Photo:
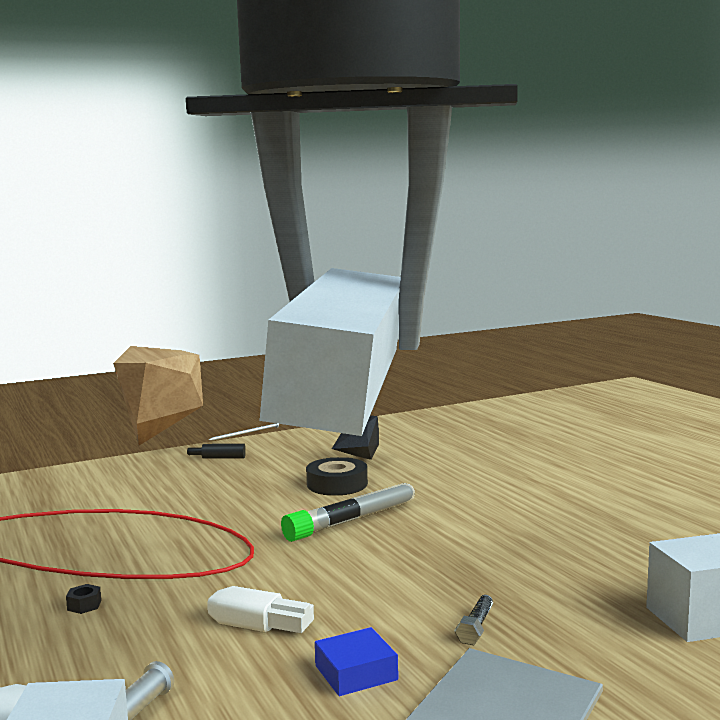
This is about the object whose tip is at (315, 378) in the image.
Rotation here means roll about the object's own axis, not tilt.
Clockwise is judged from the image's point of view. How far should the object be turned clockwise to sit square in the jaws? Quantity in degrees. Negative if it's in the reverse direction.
-8
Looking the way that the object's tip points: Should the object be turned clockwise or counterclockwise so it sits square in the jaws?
clockwise
